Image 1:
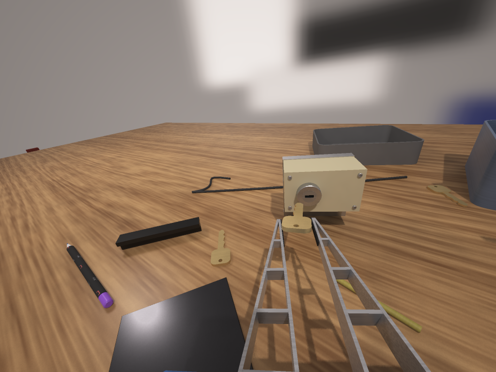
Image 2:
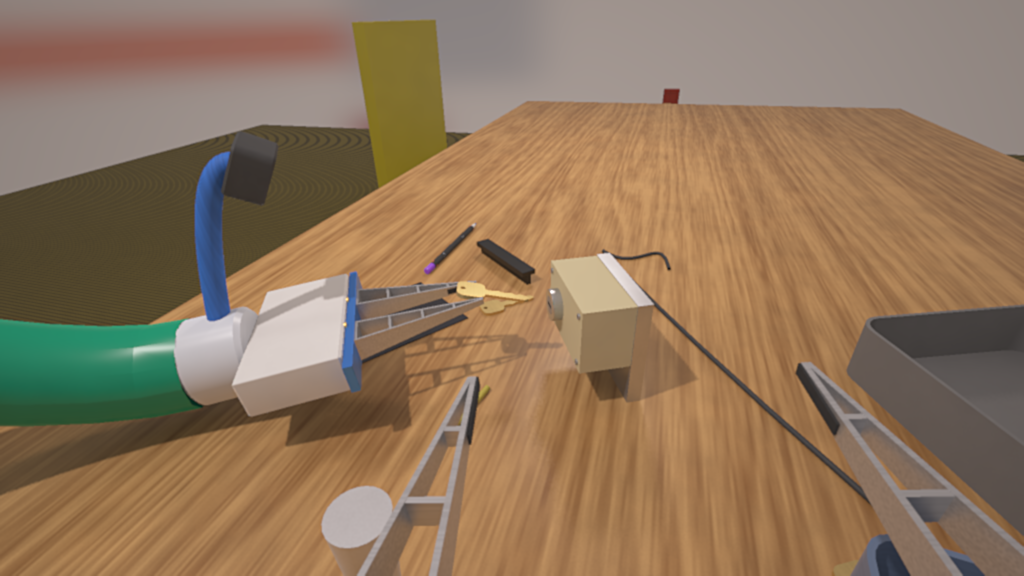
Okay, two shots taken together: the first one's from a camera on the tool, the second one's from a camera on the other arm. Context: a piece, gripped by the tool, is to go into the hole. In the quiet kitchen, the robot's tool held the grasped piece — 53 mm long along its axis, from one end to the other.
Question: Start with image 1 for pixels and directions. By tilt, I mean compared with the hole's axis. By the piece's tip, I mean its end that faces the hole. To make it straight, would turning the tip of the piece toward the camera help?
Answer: Yes

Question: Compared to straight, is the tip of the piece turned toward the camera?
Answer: No

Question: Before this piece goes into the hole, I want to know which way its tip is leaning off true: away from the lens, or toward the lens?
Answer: Away from the lens

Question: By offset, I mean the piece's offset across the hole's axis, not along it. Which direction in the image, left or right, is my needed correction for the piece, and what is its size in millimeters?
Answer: Right, 10.9 mm

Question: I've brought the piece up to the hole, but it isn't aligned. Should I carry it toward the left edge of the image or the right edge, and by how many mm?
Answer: The right edge, 10.9 mm

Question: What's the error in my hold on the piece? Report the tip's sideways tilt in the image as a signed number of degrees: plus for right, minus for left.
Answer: 5°

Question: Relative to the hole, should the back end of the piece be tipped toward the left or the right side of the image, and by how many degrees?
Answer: Toward the right side, 5 degrees

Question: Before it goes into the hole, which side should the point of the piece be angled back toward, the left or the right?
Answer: It should be angled back toward the left.
